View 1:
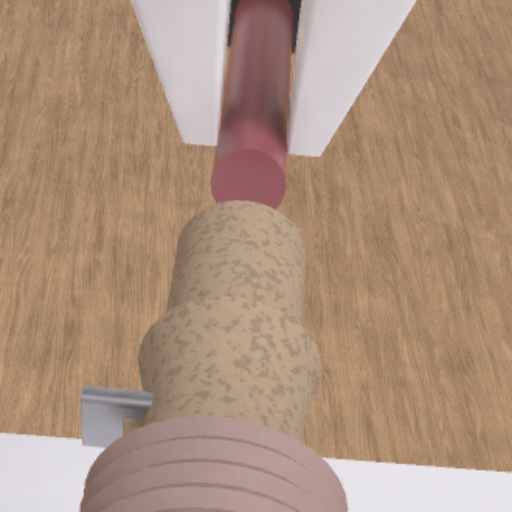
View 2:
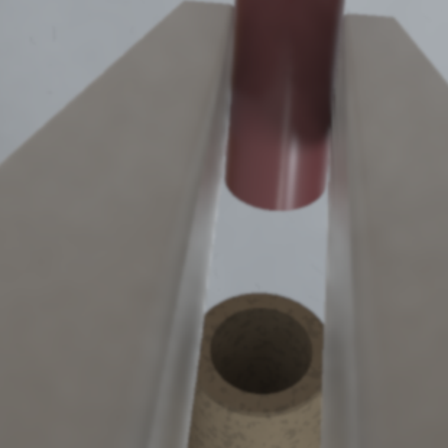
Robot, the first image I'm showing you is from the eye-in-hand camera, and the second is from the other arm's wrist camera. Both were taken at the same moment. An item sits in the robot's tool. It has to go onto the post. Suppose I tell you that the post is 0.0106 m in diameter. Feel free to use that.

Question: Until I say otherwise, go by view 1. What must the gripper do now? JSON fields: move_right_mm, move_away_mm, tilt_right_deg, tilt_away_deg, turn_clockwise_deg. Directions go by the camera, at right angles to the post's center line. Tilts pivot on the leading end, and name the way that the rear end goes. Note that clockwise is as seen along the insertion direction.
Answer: {"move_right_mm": 0.0, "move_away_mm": 1.4, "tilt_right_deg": 0, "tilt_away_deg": -7, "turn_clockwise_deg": 0}
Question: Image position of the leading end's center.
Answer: (241,254)
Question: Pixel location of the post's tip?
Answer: (248,185)
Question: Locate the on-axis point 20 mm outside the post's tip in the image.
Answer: (241,258)
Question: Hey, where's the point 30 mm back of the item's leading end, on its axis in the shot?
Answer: (223,426)
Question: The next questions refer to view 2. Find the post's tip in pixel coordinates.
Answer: (275,178)
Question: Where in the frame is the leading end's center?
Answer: (261,349)
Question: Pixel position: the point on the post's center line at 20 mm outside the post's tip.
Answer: (263,329)
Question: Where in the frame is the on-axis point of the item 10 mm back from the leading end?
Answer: (256,408)
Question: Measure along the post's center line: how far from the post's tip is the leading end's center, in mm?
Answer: 21 mm
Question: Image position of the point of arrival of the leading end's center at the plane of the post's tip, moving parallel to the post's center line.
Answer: (274,186)
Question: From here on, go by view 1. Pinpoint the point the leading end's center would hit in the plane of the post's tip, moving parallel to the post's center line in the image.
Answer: (248,175)
